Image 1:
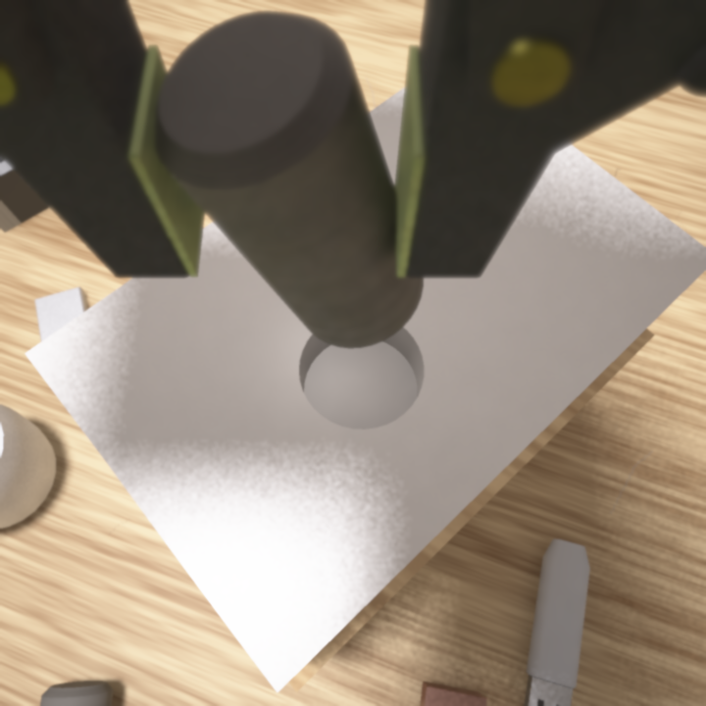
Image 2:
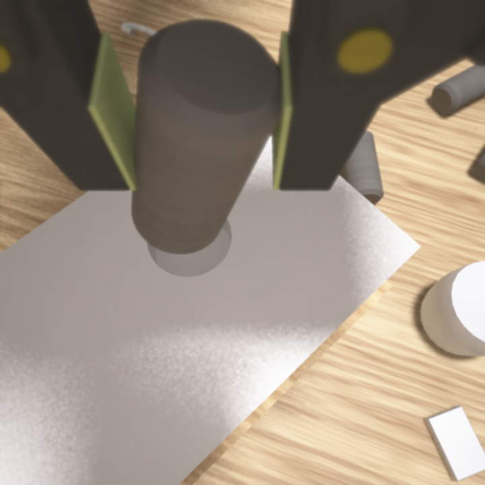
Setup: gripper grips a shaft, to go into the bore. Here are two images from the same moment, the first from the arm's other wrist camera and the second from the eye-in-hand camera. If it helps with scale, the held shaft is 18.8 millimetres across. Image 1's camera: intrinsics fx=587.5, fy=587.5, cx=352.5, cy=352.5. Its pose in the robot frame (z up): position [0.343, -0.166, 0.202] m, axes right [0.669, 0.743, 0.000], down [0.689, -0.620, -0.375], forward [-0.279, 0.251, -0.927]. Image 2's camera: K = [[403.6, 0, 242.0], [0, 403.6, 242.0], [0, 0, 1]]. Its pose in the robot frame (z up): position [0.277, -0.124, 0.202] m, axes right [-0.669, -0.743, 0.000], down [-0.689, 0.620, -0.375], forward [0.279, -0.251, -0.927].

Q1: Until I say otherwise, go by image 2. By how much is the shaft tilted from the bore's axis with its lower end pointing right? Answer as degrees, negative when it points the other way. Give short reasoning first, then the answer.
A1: Lower end at (177, 215)
30 mm back along its center line: (203, 123)
If it were straight, that would be at (145, 122)
The difference has a component of 54.3 px right
At about 7.04 px/mm, that's 54.3 / 7.04 = 7.7 mm
Its top leans asin(7.7 / 30) = 15° that way, so its lower end points left
So: -15
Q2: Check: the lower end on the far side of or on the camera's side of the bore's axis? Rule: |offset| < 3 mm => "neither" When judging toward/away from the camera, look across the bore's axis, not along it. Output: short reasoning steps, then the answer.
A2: Image 2: lower end at (177, 215), bore at (189, 236)
Image 1: lower end at (361, 293), bore at (361, 368)
Let g be the gap along the axis, d the offset away from image 2's camera, and s the offset to the right in image 2
s ≈ -1.1 mm
In image 2 it looks 4.8 mm out along the axis: 0.41 g + 0.91 d + 0.01 s = 4.8
In image 1 it looks 11.0 mm out along the axis: 0.35 g - 0.87 d - 0.35 s = 11.0
Solving: g = 20.5 mm, d = -4.0 mm
So: camera's side
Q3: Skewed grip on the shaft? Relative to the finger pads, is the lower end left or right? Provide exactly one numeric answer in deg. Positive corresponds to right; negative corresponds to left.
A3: -15
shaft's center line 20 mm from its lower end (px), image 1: (318, 218)
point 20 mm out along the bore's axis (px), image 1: (363, 319)
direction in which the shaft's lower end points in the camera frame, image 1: [0.26, 0.34, 0.90]
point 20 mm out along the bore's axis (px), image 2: (178, 200)
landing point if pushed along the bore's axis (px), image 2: (189, 250)
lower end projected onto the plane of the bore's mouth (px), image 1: (360, 347)
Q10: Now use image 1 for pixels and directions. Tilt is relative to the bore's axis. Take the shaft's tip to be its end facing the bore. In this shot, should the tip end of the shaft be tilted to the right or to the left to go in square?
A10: It should be tilted to the left.
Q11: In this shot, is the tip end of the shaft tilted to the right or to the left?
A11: It's tilted to the right.
